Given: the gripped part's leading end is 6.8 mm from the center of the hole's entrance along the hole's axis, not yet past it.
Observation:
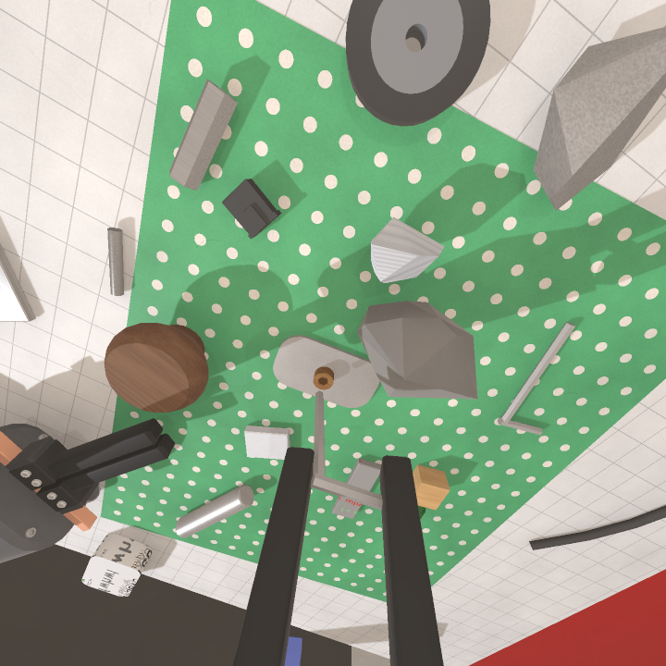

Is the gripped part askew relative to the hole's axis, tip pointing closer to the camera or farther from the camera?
Farther

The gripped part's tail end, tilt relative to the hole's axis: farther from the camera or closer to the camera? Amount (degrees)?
Closer, 13 degrees

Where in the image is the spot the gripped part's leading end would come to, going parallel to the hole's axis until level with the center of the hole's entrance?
[320, 386]

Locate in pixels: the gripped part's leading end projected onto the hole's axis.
[322, 388]

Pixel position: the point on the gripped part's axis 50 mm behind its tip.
[319, 450]

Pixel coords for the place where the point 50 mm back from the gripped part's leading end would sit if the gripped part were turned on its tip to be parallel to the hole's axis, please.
[307, 471]

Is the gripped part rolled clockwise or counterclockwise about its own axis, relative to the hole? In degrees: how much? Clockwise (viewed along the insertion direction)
Hard to tell from this view: probably between 29 degrees clockwise and 6 degrees counterclockwise. I'd look again from closer, or from another side.

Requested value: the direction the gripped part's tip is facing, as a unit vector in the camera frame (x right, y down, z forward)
[-0.04, -0.25, 0.97]

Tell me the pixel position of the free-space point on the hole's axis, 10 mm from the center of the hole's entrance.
[321, 392]

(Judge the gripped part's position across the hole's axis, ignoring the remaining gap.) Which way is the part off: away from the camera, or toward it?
away

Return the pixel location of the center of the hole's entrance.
[323, 381]

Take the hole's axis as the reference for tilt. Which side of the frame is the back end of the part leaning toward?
Right

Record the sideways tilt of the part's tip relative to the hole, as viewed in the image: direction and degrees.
Left, 4°

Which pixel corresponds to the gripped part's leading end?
[319, 394]

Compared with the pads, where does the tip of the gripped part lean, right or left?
Left

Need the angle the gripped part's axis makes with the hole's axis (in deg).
13 degrees
